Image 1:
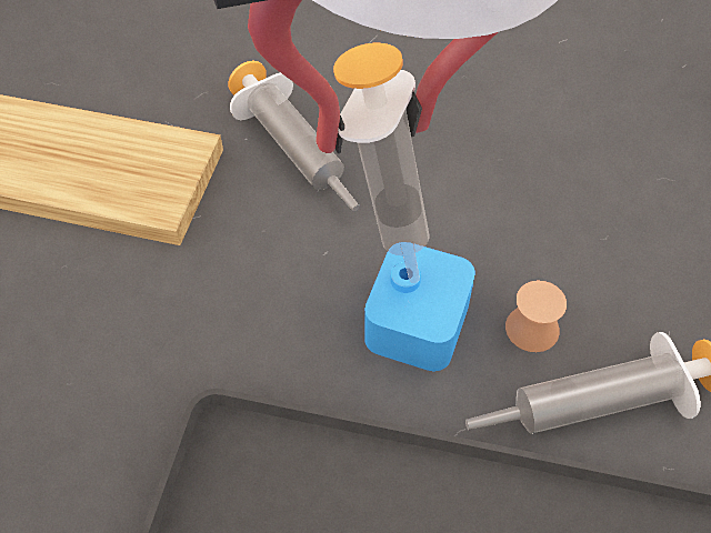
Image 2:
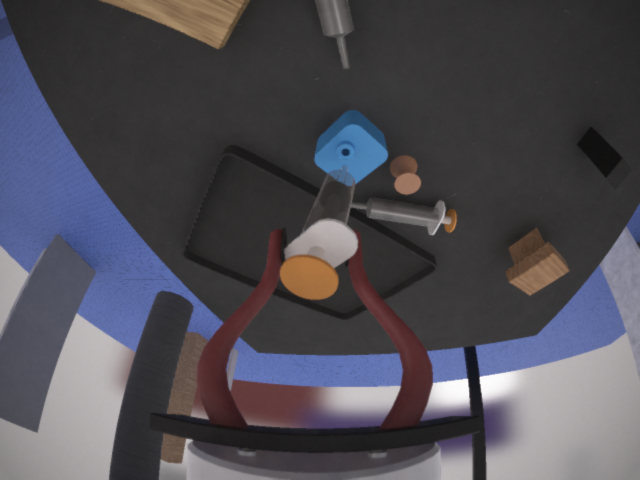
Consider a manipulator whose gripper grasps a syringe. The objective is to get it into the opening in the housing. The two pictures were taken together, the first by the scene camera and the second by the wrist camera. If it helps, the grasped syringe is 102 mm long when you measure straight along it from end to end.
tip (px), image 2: (345, 167)
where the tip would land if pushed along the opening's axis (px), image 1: (413, 288)
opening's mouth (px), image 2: (345, 152)
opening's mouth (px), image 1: (406, 273)
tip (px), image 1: (414, 279)
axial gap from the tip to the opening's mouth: 6.7 mm
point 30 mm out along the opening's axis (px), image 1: (409, 229)
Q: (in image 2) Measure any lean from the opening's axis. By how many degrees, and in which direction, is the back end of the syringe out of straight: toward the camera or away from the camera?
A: 11.7°, toward the camera
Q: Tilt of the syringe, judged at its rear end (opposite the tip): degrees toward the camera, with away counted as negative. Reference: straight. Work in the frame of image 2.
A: 11.7°
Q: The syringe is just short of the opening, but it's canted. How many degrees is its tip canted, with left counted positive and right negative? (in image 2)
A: -6.7°
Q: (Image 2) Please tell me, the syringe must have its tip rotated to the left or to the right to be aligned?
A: To the left.
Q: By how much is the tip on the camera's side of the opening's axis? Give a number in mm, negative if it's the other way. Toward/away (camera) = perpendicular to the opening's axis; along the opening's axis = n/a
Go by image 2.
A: -7.6
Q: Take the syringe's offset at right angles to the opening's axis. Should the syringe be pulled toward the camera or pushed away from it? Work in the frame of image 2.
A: pulled
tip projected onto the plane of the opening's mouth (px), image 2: (345, 161)
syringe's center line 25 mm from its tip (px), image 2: (339, 184)
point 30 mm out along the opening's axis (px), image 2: (345, 179)
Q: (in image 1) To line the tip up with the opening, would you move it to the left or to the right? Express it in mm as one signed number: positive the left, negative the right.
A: +3.5
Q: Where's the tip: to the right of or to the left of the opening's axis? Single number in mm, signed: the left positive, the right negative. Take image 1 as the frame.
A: -3.5
